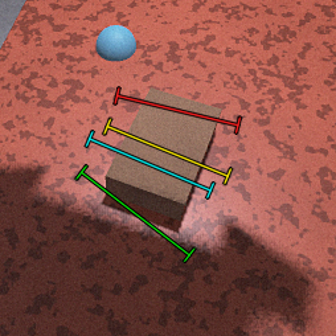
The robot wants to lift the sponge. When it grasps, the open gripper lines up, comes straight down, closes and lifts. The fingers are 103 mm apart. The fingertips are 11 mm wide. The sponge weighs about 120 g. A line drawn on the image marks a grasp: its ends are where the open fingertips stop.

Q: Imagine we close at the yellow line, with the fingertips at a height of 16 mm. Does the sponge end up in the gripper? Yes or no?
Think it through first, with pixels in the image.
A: Open fingertips: (107, 126) and (227, 176)
Way in: clear.
The fingers overlap it by 10 mm from their tips.
Width at the pads: 61 mm
Once gripped, the pads press on it about 5° from head-on.
Weight: about 120 g
Center of mass: (164, 151), 1 mm horizontally from the middle of where it's gripped
The pads can hold that.
Answer: Yes
